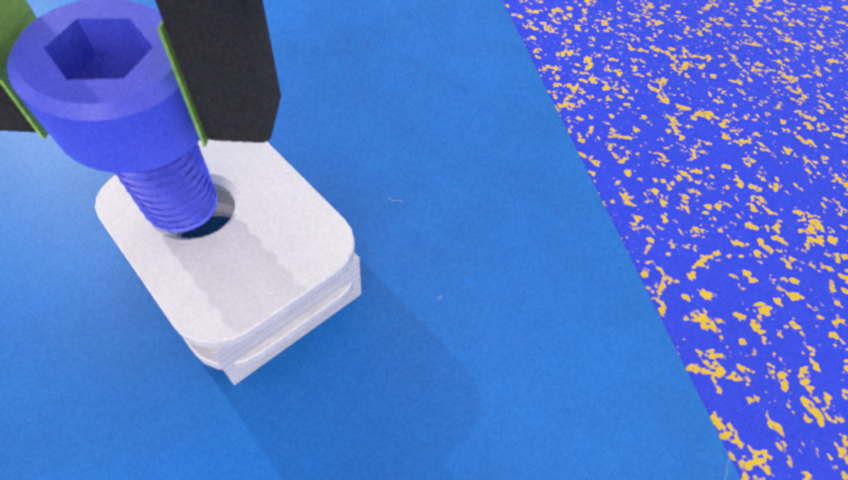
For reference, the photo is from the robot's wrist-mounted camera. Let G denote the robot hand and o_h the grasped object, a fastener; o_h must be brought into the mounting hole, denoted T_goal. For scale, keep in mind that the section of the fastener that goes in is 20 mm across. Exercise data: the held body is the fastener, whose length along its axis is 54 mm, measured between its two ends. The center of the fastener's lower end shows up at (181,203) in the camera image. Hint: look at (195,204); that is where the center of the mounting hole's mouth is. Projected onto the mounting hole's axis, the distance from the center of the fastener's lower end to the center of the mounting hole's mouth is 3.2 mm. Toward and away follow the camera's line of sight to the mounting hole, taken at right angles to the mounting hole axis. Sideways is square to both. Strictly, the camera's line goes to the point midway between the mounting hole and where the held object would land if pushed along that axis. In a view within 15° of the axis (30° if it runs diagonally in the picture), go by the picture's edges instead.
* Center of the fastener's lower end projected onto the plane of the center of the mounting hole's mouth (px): (185,210)
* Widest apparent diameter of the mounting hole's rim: 78 px
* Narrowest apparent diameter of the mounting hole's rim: 54 px
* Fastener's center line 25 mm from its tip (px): (152,147)
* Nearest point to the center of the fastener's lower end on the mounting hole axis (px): (192,197)
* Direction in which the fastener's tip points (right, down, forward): [-0.16, 0.46, 0.87]
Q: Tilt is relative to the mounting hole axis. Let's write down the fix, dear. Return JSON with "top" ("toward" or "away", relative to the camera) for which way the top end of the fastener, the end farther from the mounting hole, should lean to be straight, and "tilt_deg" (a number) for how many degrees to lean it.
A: {"top": "away", "tilt_deg": 9}
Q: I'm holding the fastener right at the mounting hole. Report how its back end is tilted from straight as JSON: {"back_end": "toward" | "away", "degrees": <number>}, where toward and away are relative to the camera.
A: {"back_end": "toward", "degrees": 9}
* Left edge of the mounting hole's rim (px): (157,218)
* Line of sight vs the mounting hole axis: 43°
